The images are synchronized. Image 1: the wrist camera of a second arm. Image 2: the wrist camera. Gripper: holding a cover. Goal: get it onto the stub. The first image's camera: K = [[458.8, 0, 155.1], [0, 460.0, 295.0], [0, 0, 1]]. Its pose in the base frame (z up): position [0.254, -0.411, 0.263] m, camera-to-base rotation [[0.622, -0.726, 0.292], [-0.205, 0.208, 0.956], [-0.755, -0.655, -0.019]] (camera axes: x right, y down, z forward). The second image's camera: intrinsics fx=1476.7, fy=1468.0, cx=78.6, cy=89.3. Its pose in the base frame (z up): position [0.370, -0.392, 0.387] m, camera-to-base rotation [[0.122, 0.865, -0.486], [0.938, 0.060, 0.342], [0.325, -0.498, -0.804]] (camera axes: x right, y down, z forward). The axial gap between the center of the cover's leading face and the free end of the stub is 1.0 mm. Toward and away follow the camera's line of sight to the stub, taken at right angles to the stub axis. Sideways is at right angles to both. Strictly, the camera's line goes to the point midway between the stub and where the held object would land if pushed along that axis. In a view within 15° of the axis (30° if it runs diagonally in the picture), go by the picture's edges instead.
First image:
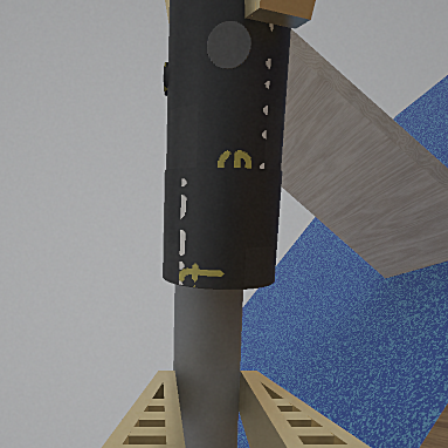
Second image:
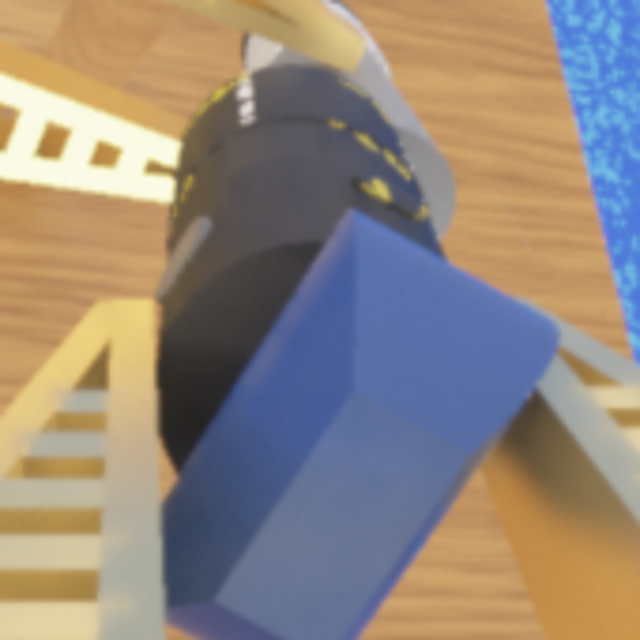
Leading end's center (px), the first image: (217, 279)
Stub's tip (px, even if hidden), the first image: (209, 278)
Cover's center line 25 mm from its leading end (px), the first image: (222, 170)
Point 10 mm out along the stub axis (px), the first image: (210, 239)
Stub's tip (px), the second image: (378, 199)
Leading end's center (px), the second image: (288, 174)
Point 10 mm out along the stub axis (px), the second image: (392, 228)
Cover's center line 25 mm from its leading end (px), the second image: (298, 245)
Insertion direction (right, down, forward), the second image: [0.04, -0.25, 0.97]
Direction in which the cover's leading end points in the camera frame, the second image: [0.10, -0.23, 0.97]
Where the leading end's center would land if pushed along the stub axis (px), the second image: (287, 171)
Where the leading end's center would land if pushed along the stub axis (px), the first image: (217, 283)

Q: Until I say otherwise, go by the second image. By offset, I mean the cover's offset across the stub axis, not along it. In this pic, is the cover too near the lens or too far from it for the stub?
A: Too near

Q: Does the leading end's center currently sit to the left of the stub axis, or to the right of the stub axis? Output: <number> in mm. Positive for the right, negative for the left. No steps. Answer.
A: -8.4

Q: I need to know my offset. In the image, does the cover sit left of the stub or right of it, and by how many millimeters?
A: Left of it, 8.4 mm

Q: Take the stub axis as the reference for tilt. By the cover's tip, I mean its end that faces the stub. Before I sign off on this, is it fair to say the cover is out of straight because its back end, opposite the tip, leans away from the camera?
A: No

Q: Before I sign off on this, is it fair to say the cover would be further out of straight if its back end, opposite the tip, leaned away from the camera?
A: No

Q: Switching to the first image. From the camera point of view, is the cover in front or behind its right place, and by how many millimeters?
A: In front, 11.0 mm
